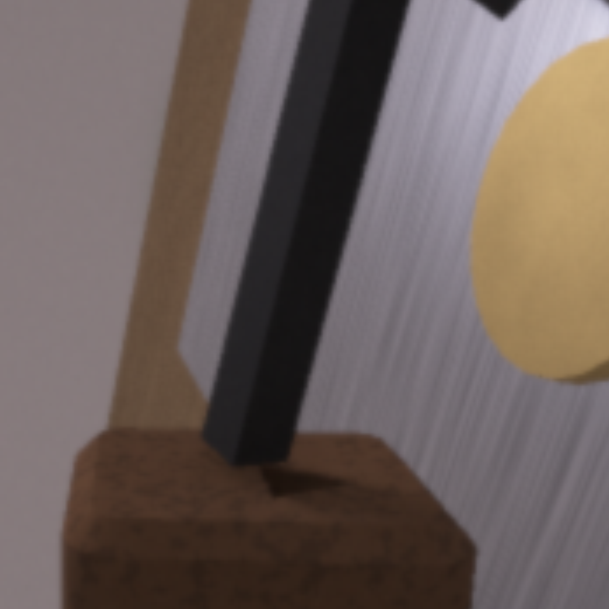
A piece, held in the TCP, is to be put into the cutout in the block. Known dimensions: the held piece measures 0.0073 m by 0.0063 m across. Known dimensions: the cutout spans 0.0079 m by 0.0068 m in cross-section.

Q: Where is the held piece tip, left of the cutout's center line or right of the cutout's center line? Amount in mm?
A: 4.4 mm left

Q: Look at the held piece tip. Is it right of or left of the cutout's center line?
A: left

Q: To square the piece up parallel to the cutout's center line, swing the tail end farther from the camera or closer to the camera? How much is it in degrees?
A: 2.8 deg closer

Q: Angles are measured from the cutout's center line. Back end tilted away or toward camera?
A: away

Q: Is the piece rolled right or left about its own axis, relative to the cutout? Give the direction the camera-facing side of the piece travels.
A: right

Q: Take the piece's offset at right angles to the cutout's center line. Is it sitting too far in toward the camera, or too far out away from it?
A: Too far out away from it
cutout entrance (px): (296, 479)
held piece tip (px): (239, 455)
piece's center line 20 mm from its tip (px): (303, 206)
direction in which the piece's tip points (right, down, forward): [-0.22, 0.96, 0.19]

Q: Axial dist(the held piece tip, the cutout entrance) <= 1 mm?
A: yes
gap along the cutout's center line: 1.0 mm
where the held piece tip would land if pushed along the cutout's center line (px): (239, 467)
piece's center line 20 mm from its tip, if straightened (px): (251, 199)
